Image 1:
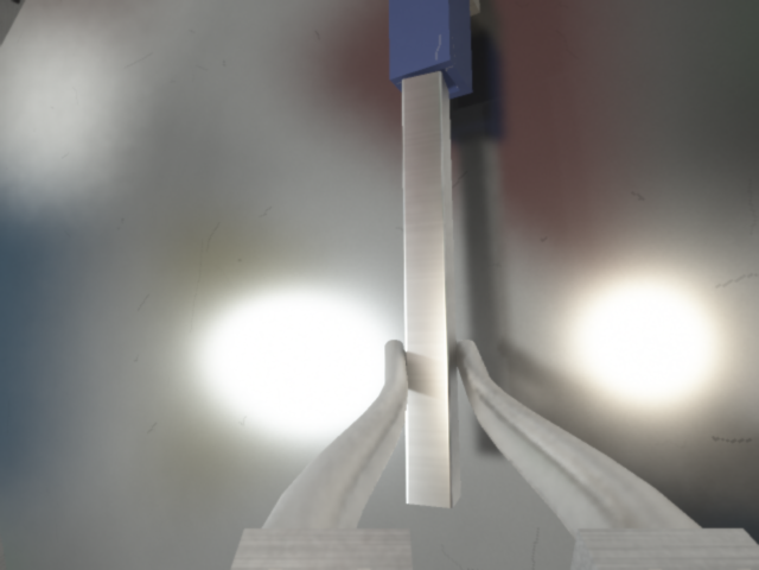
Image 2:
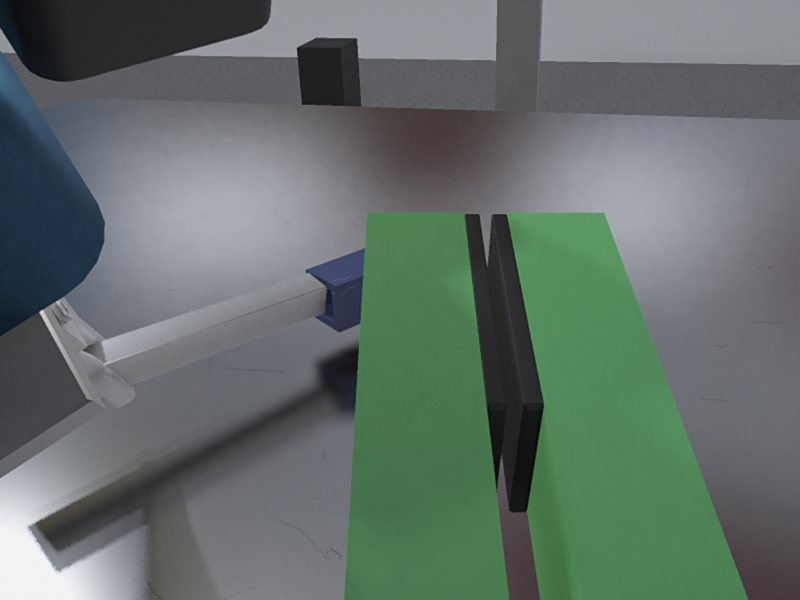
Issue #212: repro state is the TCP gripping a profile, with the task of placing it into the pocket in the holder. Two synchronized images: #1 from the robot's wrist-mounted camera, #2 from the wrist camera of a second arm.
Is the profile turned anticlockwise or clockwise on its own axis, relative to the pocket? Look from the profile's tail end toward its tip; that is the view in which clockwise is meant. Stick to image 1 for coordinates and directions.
Clockwise
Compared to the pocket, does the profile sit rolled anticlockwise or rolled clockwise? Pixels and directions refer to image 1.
Clockwise
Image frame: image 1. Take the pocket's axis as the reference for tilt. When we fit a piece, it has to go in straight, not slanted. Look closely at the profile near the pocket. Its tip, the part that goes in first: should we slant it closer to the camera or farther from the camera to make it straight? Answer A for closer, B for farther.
A
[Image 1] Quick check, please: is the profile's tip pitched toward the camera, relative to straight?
No
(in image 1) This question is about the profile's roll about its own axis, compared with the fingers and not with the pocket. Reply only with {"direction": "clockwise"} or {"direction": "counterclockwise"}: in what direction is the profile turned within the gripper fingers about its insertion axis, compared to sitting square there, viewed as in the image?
{"direction": "counterclockwise"}
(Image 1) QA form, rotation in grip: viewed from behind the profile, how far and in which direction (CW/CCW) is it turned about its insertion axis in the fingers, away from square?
20° CCW
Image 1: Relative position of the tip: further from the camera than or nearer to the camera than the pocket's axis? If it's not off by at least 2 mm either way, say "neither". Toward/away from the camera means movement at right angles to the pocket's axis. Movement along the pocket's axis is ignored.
Nearer
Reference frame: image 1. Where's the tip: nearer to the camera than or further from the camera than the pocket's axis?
Nearer
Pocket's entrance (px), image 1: (431, 86)
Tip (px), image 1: (425, 87)
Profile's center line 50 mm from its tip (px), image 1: (429, 281)
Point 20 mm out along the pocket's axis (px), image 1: (433, 160)
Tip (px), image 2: (316, 293)
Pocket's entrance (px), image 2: (322, 301)
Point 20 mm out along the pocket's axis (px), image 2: (267, 322)
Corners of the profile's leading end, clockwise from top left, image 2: (307, 272), (326, 287), (324, 314), (306, 298)
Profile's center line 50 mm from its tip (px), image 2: (167, 345)
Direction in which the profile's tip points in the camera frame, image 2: [0.75, -0.29, 0.59]
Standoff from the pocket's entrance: 1.9 mm
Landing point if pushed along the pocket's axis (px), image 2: (321, 291)
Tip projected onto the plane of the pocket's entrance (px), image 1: (425, 80)
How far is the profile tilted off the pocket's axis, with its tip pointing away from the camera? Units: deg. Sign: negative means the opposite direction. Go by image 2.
2
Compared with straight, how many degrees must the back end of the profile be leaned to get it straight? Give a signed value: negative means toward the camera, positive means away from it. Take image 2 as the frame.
+2°
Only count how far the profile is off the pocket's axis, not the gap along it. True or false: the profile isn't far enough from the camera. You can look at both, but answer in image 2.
True
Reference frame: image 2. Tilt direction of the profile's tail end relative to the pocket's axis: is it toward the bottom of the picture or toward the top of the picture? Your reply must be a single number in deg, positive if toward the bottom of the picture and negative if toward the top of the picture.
-1
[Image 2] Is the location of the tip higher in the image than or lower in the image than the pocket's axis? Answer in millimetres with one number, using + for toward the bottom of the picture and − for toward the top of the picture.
-3.0
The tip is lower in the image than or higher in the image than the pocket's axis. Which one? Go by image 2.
Higher
